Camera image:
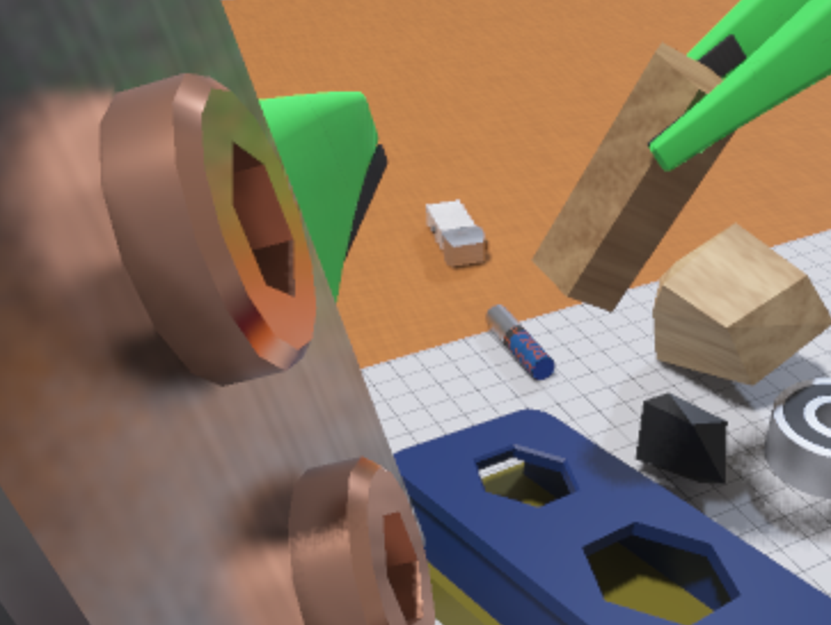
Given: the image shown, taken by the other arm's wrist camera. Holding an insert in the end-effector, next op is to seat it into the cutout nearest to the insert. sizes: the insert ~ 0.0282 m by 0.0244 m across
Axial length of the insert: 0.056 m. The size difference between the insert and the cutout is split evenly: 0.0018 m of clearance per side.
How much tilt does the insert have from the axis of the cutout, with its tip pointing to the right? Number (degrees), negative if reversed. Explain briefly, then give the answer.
Tip at (576, 277)
50 mm back along its center line: (688, 101)
If it were straight, that would be at (614, 70)
The difference has a component of 78.7 px to the right
At about 4.36 px/mm, that's 78.7 / 4.36 = 18.1 mm
Its back end leans asin(18.1 / 50) = 21° that way, so its tip points to the left
So: -21

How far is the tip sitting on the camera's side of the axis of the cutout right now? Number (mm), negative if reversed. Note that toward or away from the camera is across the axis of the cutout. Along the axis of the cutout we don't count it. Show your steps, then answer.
Tip at (576, 277), cutout at (526, 474)
Gap along the axis ≈ 66.3 mm
Pushed straight in, it lands at (538, 488)
Its miss has a component of 11.3 px nearer to the camera
Scale that way ≈ 1.81 px/mm
Offset = 11.3 / 1.81 = 6.2 mm
So: 6.2

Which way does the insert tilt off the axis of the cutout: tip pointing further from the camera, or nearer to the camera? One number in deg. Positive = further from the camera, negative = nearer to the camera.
2

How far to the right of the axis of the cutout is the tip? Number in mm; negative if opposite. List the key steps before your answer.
Tip at (576, 277), cutout at (526, 474)
Gap along the axis ≈ 66.3 mm
Pushed straight in, it lands at (538, 488)
Its miss has a component of 14.5 px to the right
Scale that way ≈ 3.32 px/mm
Offset = 14.5 / 3.32 = 4.4 mm
So: 4.4

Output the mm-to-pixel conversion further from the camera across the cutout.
1.8

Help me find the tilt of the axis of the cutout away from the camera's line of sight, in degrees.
57°
